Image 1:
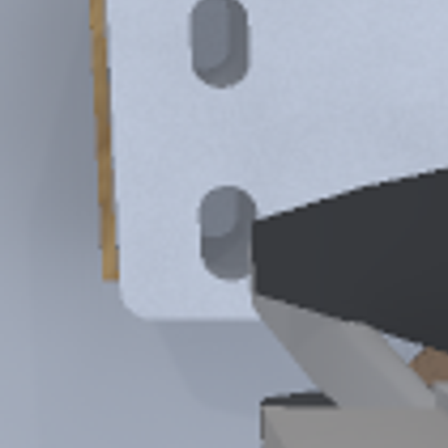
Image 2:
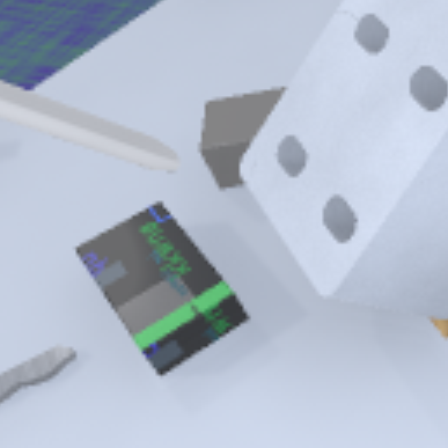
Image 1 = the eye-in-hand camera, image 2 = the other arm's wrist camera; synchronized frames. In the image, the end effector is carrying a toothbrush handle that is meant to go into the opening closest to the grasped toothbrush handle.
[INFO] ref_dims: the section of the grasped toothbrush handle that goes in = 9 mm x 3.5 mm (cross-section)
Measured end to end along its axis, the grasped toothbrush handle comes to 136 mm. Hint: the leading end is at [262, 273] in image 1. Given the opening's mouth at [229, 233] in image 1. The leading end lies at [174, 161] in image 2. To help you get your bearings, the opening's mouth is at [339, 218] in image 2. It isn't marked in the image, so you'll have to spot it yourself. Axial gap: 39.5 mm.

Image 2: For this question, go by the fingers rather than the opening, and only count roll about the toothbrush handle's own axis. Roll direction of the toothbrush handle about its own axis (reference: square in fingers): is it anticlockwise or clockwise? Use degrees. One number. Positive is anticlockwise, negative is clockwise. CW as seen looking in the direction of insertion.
0

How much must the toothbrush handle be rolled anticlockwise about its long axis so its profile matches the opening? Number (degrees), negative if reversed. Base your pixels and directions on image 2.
0

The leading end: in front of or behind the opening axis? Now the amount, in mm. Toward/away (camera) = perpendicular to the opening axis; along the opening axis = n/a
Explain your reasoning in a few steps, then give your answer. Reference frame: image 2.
Leading end at [174, 161], opening at [339, 218]
Gap along the axis ≈ 39.5 mm
Pushed straight in, it lands at [336, 211]
Its miss has a component of 4.5 px away from the viewer
Scale that way ≈ 2.89 px/mm
Offset = 4.5 / 2.89 = 1.6 mm
=> 1.6 mm behind

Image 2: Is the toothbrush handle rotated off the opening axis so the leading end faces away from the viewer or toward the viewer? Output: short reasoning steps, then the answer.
If it were straight, the toothbrush handle would be seen about 62° from end-on
It's seen about 66° from end-on
Its tail end leans 66 - 62 = 4° away from the viewer, so its leading end points toward the viewer
=> Toward
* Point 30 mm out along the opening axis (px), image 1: [249, 275]
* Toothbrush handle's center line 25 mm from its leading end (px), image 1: [288, 298]
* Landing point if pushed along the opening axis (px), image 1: [233, 218]

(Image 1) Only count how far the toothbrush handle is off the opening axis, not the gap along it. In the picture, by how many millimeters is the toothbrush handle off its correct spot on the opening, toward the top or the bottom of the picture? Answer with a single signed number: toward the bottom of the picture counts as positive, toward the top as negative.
-2.0 mm

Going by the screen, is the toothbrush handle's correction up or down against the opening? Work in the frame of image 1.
The correction is down on the screen.

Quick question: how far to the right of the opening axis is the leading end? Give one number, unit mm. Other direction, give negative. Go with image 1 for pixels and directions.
0.5
